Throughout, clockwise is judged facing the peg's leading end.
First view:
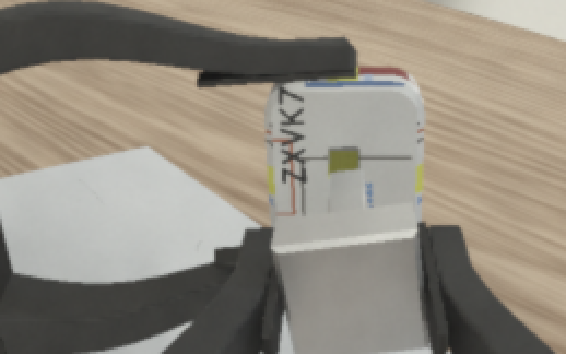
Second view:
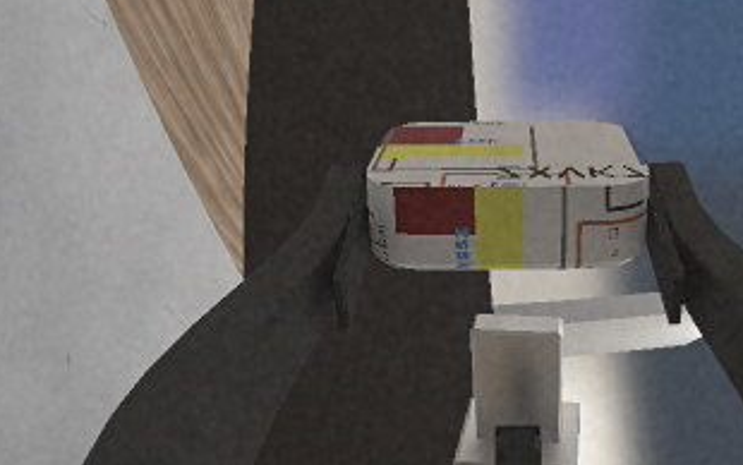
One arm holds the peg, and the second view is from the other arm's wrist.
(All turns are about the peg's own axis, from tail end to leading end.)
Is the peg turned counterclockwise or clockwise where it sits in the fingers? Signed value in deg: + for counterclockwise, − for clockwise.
-6.8
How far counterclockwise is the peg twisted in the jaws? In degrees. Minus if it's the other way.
-6.8
